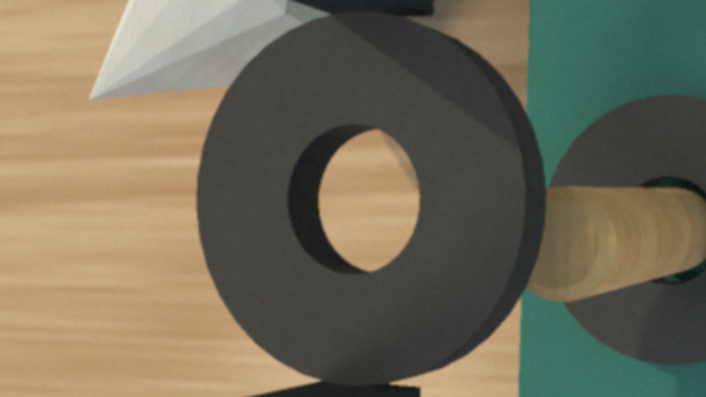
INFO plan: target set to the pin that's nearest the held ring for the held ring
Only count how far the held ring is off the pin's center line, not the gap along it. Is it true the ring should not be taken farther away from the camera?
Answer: Yes
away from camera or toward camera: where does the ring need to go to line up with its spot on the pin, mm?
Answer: toward camera, 20 mm
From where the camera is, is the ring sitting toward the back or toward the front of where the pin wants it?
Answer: back
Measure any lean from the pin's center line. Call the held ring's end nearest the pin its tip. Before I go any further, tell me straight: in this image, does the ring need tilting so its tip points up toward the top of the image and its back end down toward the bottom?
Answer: Yes
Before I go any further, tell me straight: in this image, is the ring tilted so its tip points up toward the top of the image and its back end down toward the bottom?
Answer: No
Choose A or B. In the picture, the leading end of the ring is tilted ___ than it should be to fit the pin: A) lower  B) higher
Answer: A
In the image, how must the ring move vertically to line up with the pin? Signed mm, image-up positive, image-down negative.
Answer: -6 mm
